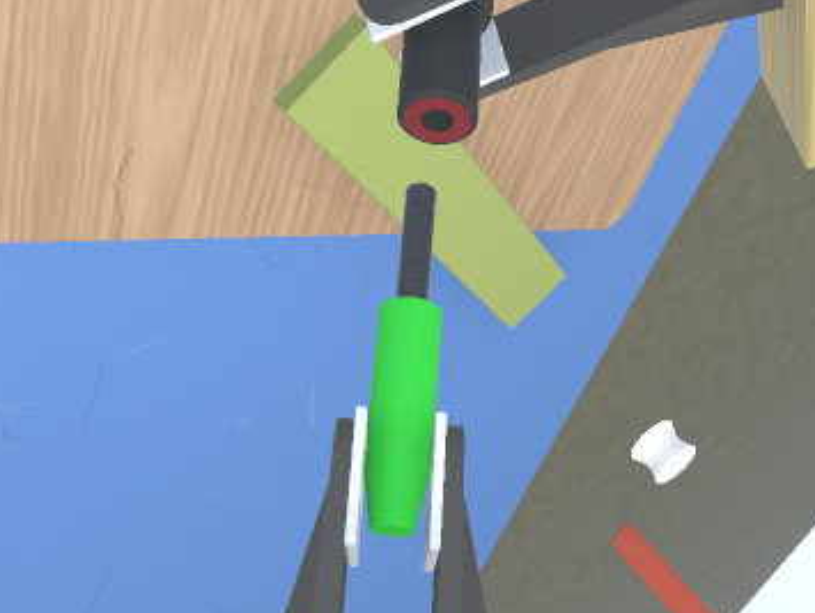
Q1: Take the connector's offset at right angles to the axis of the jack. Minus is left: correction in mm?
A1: 1.5 mm
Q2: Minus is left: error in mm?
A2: -1.5 mm
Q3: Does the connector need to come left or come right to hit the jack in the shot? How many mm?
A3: Right, 1.5 mm
